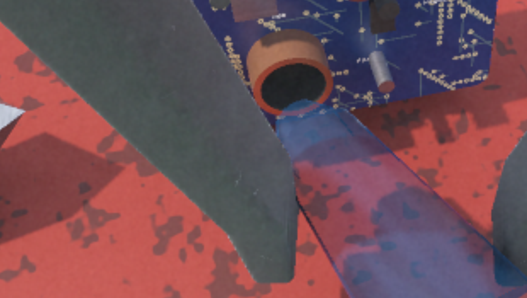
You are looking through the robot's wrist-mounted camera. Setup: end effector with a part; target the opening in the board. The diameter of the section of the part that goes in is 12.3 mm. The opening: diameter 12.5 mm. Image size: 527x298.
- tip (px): [294, 116]
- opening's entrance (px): [293, 88]
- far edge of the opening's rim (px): [299, 110]
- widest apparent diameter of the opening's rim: 66 px
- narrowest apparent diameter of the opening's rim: 47 px
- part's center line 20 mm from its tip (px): [358, 197]
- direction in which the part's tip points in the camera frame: [-0.59, -0.73, 0.34]
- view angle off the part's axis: 58°
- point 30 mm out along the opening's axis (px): [327, 214]
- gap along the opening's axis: 11 mm
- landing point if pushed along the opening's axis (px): [283, 71]
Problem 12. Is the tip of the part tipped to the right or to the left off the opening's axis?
left
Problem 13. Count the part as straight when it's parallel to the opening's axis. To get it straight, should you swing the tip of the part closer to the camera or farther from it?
farther
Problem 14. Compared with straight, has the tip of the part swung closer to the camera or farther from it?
closer
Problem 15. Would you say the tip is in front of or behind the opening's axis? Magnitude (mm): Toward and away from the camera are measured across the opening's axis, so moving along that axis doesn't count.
5 mm in front
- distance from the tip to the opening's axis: 5 mm
